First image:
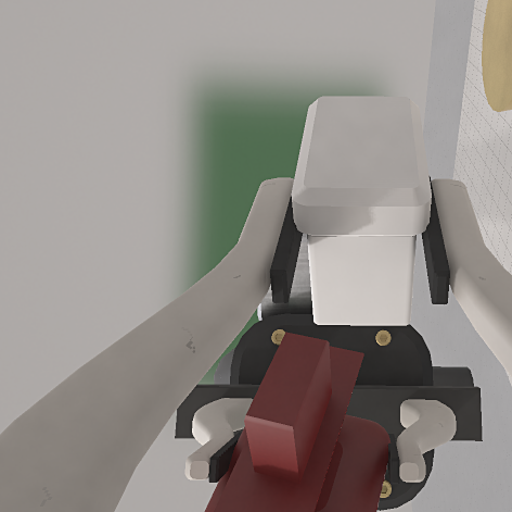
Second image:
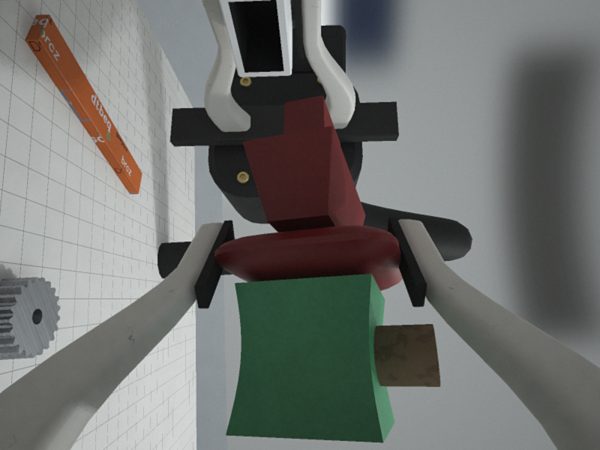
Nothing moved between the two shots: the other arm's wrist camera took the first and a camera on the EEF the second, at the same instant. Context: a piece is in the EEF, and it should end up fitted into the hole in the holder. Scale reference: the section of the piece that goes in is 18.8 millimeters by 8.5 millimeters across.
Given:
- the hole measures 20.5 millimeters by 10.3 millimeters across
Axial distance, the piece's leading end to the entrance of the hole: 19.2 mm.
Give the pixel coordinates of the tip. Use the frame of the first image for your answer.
[289, 375]
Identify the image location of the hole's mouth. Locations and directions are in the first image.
[363, 268]
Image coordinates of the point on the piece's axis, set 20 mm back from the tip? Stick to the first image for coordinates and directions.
[296, 441]
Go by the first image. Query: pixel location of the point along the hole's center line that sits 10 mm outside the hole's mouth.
[363, 310]
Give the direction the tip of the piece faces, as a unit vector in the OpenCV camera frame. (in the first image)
[0.00, -0.83, -0.56]
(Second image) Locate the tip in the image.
[314, 123]
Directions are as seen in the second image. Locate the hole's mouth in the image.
[258, 40]
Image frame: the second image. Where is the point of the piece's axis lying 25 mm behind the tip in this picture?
[316, 223]
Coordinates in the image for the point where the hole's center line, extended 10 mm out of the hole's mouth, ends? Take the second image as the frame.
[257, 73]
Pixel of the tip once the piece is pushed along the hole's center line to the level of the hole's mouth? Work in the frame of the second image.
[313, 59]
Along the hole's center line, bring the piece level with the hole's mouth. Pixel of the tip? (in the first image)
[279, 297]
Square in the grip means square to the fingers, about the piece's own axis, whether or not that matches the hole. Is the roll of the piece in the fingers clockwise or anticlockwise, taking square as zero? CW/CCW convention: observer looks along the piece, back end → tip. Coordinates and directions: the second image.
Anticlockwise
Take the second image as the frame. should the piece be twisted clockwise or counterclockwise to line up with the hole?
clockwise
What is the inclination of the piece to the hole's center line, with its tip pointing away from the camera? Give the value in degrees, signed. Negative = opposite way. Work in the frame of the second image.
-1
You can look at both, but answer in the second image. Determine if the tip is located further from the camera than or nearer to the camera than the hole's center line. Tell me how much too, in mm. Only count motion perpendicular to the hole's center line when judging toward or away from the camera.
5.5 mm further
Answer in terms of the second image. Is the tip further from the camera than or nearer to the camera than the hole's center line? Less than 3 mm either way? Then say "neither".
Further
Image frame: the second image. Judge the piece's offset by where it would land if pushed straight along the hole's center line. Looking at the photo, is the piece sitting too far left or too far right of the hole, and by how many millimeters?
Too far right, 13.4 mm
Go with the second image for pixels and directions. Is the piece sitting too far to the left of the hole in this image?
No
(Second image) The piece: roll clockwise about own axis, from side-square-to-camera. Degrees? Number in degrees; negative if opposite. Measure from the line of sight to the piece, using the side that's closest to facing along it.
-14
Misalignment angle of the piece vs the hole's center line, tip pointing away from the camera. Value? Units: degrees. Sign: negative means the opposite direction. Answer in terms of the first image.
1
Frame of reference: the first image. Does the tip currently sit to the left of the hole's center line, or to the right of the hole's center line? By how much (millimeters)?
13.5 mm left
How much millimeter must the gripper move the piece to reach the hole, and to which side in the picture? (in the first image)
13.5 mm to the right
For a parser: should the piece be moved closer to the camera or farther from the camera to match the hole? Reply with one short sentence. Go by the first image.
It should be moved farther from the camera.
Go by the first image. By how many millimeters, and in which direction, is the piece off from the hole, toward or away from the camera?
5.1 mm toward the camera
